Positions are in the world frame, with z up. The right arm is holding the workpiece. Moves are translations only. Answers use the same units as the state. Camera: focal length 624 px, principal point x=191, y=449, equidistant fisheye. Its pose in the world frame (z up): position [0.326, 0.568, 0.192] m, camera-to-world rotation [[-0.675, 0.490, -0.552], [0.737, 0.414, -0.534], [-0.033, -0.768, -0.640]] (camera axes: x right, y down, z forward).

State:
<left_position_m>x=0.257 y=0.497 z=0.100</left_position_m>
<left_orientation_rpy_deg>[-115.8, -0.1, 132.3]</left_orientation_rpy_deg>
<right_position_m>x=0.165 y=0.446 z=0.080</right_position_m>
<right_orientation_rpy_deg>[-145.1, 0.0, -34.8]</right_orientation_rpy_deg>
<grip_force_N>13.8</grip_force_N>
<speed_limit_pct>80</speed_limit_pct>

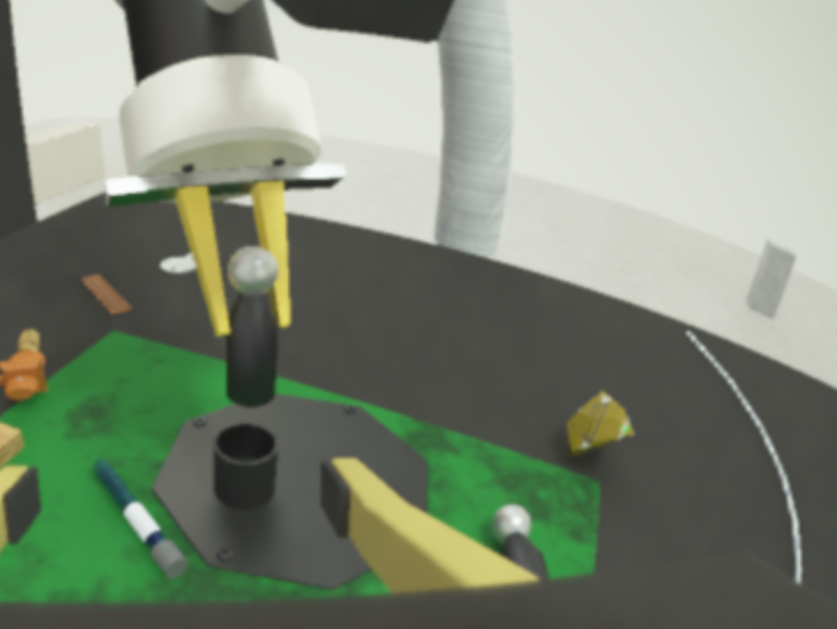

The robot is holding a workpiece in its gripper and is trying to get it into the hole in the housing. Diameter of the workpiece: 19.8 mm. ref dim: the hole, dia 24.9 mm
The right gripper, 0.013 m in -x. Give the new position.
x=0.152 y=0.446 z=0.080
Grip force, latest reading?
13.8 N
